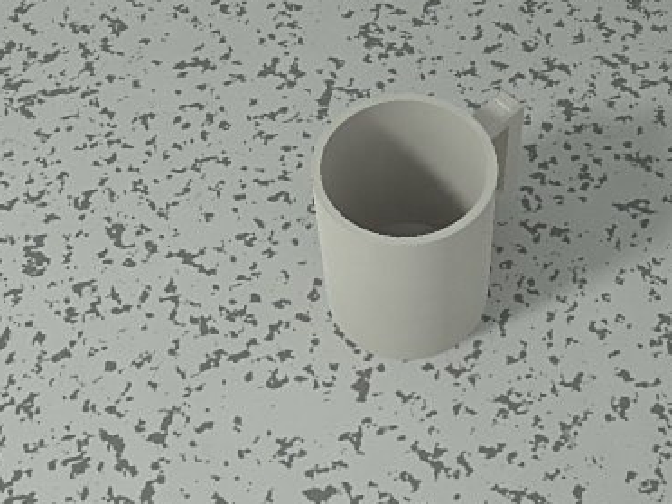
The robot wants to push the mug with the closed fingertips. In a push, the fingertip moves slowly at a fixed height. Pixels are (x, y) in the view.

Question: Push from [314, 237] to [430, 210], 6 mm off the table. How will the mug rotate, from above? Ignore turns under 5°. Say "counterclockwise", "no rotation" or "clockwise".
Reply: clockwise

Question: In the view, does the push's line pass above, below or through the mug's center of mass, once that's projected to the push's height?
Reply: Above it

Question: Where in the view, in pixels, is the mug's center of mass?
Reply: [416, 230]

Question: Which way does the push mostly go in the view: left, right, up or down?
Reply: right
